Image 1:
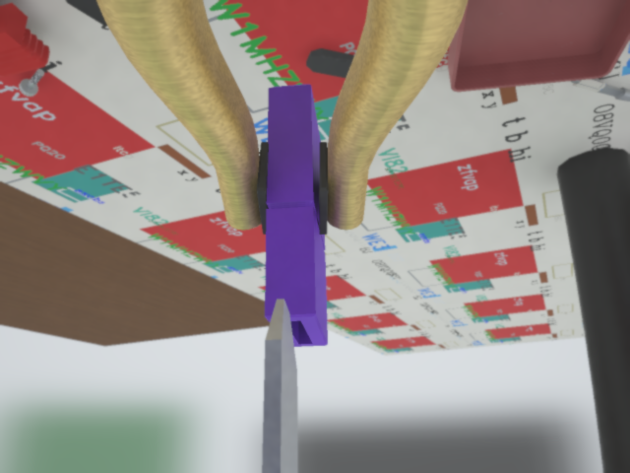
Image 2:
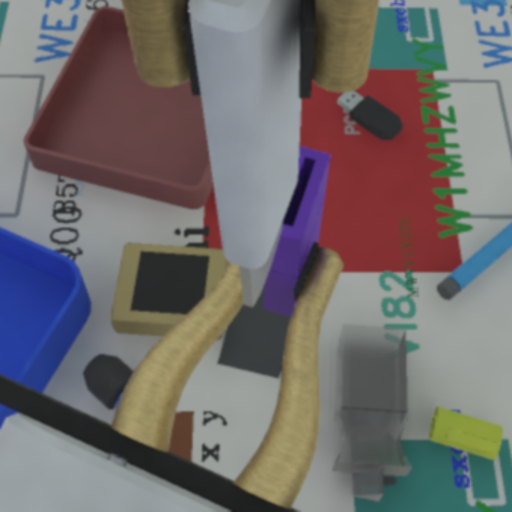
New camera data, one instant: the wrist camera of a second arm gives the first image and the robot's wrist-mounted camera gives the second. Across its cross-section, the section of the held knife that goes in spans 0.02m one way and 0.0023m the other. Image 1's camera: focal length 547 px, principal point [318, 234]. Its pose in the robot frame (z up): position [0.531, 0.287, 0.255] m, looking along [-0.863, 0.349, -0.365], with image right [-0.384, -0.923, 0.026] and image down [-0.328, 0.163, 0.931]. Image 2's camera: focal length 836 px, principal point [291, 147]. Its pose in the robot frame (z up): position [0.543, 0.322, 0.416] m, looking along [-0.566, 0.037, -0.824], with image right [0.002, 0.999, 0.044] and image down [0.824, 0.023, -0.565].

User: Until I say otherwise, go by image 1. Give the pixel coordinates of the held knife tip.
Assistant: [283, 306]
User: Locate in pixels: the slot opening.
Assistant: [299, 333]
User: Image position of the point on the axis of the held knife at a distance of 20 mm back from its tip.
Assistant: [282, 443]
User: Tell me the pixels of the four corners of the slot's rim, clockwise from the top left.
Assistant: [284, 321], [300, 320], [312, 343], [298, 344]
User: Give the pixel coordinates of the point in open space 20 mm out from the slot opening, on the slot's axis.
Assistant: [300, 439]
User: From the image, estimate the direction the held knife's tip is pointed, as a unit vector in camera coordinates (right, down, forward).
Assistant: [-0.02, -0.90, 0.44]
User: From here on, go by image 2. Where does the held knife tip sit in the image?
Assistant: [263, 278]
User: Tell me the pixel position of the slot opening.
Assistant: [299, 190]
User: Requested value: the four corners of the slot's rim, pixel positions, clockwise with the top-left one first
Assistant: [304, 156], [316, 159], [293, 226], [281, 223]
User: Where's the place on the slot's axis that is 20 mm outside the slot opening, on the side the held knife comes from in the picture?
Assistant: [302, 148]
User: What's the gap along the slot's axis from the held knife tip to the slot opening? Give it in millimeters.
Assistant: 1.7 mm
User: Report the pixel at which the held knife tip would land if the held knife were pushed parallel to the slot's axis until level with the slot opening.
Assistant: [263, 281]
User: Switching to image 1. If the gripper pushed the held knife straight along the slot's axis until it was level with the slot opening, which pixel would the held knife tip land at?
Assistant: [283, 295]
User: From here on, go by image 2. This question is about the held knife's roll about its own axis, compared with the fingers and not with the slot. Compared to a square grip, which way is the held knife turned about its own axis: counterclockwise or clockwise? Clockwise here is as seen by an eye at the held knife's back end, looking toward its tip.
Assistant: clockwise
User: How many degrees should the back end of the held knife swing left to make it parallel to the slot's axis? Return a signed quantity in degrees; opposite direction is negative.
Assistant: -1
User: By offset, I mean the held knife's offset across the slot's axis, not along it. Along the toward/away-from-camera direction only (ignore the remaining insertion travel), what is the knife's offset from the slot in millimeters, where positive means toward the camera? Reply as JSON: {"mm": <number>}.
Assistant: {"mm": 25.7}
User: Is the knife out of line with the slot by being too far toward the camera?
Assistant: Yes
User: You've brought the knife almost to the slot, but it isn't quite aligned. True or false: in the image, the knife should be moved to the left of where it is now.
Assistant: False
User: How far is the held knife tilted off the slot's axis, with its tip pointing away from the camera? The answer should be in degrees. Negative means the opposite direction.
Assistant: 3
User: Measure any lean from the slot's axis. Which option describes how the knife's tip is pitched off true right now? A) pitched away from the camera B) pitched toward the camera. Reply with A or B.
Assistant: A
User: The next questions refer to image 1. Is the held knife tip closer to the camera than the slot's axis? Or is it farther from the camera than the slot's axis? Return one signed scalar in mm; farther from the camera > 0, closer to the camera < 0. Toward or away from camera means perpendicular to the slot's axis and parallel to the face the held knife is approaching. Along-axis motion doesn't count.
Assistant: -26.6
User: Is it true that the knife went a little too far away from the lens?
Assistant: No
